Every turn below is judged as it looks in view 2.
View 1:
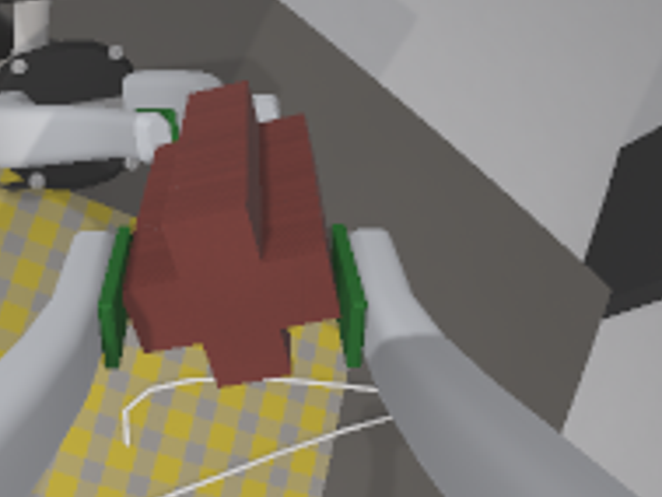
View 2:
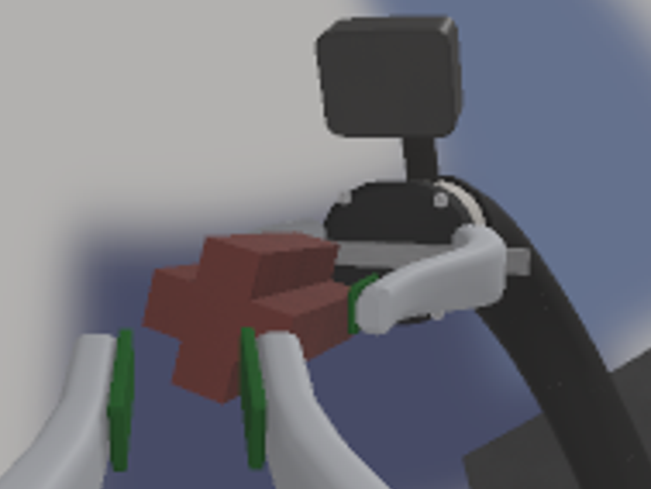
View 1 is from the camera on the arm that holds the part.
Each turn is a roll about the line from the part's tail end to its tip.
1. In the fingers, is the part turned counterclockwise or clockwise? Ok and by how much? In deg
14 degrees clockwise
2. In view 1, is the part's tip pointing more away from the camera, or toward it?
Away
